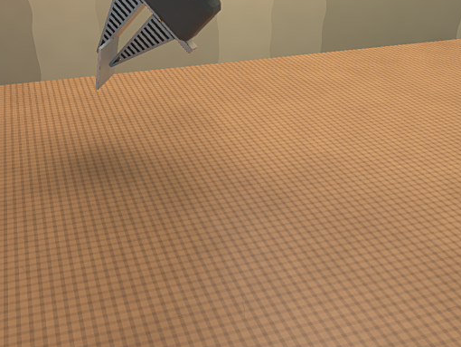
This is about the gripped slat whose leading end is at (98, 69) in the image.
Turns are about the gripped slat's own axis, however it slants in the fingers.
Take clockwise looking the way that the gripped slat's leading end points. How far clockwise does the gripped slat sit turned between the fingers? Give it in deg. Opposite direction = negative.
29
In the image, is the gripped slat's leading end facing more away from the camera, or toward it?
toward
